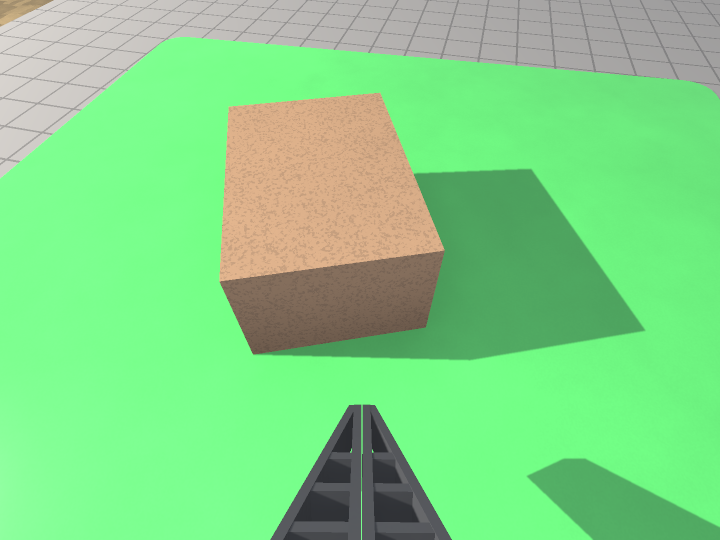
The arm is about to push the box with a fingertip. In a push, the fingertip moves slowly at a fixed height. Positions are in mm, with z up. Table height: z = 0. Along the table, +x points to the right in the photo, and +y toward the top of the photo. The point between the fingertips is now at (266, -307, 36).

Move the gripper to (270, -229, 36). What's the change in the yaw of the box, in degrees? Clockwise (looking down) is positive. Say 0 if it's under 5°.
-14

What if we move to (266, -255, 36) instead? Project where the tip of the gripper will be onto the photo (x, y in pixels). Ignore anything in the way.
(361, 272)

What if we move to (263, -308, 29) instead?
(353, 433)
